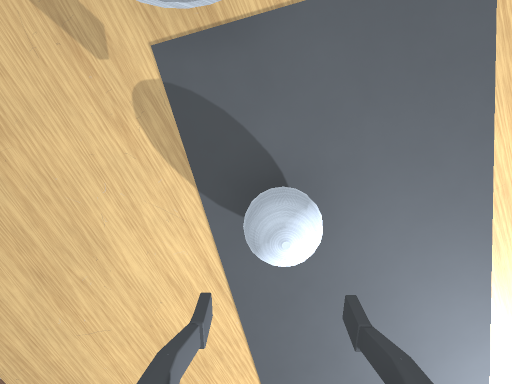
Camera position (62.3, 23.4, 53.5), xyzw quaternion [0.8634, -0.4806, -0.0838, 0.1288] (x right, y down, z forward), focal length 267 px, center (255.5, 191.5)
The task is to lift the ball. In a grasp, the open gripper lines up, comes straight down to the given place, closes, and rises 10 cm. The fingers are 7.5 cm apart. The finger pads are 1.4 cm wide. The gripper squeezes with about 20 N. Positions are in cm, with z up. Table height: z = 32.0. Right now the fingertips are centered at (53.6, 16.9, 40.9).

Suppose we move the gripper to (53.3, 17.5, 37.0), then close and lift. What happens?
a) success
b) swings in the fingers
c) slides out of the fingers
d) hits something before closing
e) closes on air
c
